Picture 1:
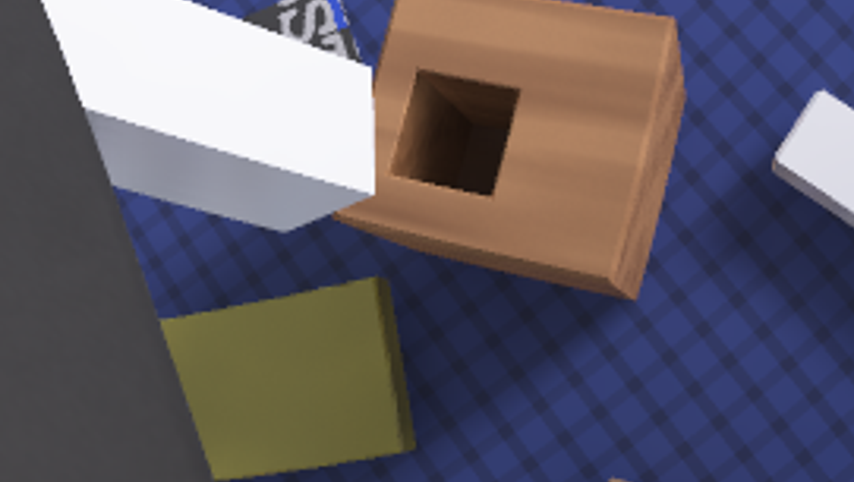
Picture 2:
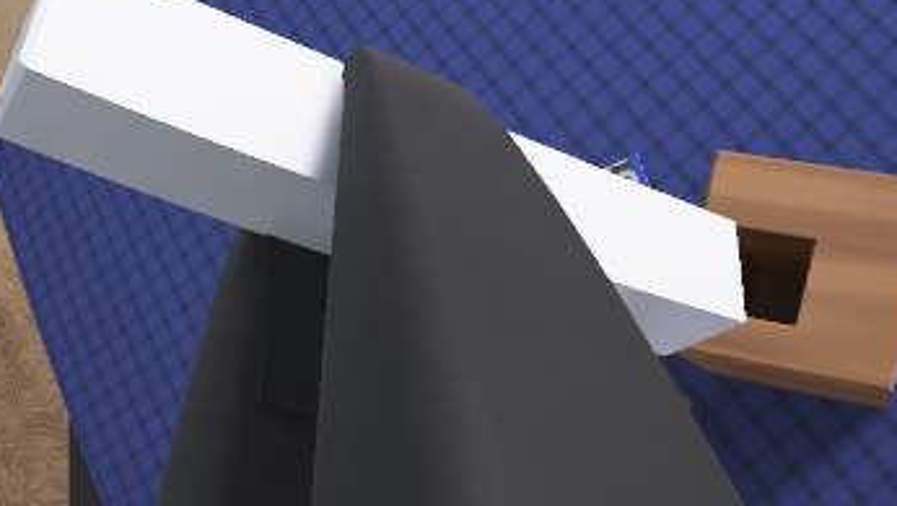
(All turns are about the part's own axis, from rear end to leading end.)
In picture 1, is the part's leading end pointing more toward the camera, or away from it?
away
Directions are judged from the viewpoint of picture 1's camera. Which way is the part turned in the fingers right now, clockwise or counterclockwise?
clockwise
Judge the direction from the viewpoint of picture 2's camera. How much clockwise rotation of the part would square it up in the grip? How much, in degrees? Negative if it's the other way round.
-15
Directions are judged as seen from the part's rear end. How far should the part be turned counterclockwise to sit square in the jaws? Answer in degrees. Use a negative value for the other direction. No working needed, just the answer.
15
